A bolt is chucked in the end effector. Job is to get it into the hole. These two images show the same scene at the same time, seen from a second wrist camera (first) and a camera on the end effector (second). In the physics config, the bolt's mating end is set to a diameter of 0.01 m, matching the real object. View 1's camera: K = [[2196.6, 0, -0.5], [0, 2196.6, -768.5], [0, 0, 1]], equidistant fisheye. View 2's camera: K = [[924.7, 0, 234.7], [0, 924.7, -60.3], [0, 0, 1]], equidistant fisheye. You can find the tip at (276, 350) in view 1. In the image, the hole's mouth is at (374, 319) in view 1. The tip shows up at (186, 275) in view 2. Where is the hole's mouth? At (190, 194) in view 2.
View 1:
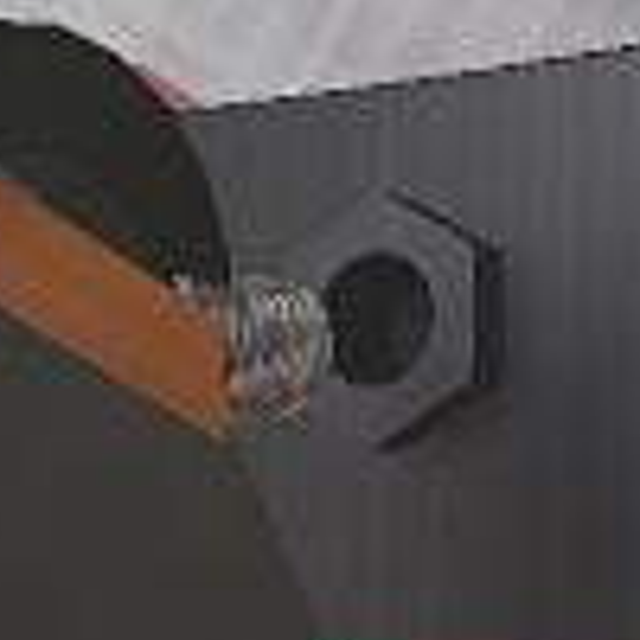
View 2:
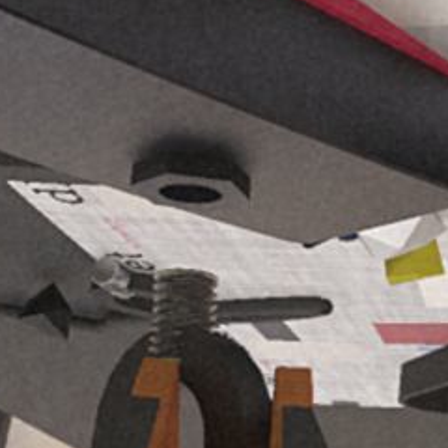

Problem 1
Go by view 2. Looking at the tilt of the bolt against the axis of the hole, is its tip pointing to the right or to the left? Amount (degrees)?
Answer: left, 1°
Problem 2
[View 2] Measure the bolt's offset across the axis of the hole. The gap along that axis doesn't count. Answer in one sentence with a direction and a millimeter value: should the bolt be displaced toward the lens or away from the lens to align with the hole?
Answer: It should be displaced 4.2 mm away from the lens.
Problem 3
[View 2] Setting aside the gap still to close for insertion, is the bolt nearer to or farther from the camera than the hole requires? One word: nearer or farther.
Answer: nearer
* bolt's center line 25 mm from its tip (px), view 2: (177, 438)
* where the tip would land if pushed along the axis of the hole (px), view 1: (397, 365)
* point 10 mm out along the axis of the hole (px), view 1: (292, 306)
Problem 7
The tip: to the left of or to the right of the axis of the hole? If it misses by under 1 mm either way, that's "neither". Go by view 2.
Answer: neither
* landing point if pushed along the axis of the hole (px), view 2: (193, 186)
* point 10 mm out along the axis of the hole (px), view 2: (185, 253)
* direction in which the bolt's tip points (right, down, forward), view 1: [0.69, 0.43, 0.58]
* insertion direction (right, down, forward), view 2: [0.06, -0.83, 0.56]
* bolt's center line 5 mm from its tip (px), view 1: (229, 345)
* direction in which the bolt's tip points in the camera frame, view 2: [0.04, -0.83, 0.56]
